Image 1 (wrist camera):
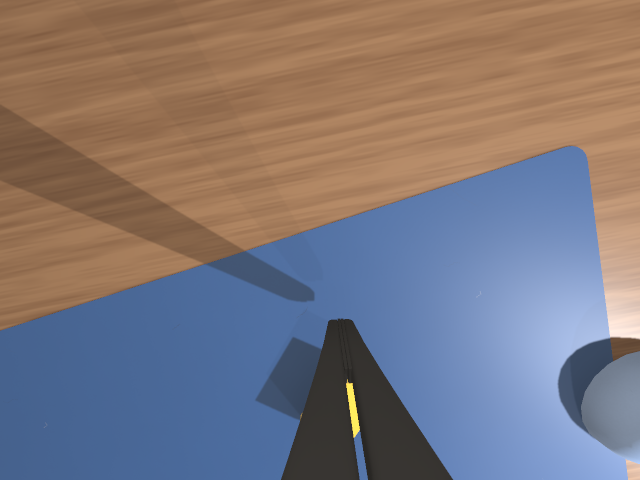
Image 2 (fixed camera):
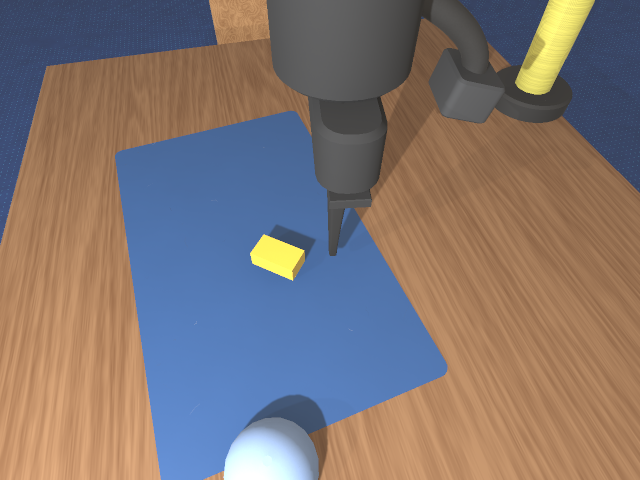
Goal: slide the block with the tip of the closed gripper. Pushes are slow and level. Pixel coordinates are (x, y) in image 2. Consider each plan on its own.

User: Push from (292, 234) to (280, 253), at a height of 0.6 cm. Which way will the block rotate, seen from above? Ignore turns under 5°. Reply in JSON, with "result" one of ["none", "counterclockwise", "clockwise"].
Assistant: {"result": "none"}

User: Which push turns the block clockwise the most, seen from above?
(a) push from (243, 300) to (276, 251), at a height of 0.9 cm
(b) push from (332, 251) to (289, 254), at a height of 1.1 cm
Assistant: (a)

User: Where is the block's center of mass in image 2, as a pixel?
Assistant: (278, 257)

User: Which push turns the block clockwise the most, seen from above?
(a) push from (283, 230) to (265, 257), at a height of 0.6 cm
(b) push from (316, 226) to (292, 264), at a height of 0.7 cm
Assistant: (b)
